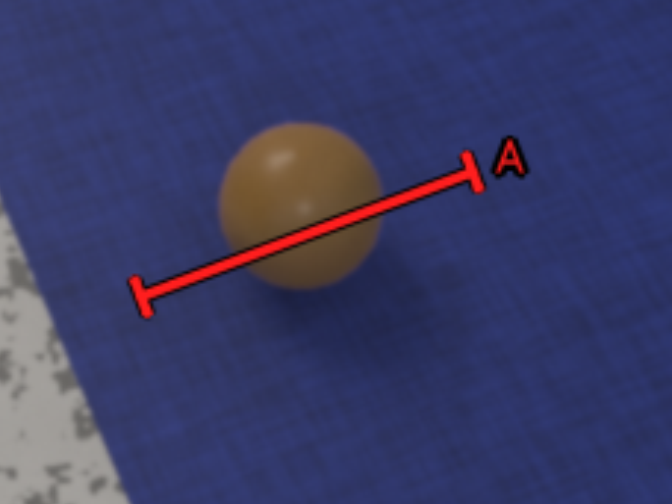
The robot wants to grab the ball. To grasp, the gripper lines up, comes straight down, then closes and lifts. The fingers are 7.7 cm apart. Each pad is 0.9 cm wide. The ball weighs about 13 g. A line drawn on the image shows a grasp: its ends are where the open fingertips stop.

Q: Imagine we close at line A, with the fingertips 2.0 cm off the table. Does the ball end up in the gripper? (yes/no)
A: yes
